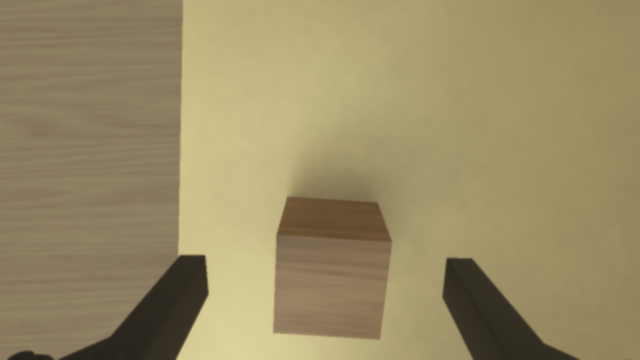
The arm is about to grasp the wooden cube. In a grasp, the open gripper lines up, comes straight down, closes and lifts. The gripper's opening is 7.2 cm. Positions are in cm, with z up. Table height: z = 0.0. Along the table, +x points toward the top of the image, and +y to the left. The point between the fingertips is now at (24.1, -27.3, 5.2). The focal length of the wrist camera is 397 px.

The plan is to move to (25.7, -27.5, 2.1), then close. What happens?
The fingers miss it, and close on air.
